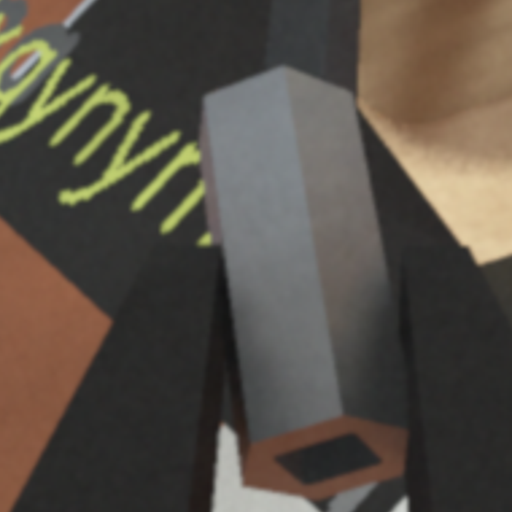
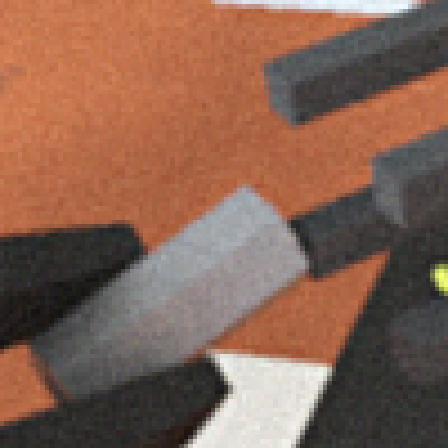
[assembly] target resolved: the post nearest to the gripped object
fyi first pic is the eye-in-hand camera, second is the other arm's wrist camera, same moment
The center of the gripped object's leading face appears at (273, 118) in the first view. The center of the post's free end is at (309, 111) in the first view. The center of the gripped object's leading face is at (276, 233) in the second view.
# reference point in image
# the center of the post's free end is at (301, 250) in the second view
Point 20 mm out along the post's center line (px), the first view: (297, 289)
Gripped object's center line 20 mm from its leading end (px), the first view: (305, 315)
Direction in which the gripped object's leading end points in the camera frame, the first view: [-0.14, -0.85, 0.50]
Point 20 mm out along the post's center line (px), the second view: (154, 315)
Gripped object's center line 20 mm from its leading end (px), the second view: (145, 330)
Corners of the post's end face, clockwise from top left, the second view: (286, 217), (311, 242), (316, 283), (292, 258)
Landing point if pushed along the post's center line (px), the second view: (290, 227)
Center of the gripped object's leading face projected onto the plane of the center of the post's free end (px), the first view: (275, 102)

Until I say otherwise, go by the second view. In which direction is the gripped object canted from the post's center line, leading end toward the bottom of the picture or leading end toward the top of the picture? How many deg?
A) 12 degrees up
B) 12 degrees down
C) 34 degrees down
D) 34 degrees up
A

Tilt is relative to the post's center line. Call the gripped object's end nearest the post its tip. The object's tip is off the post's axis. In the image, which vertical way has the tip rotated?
Up

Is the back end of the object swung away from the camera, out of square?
Yes

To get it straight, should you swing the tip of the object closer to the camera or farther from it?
farther

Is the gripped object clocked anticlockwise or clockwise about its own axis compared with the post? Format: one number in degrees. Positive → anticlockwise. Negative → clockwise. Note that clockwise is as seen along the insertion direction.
-7
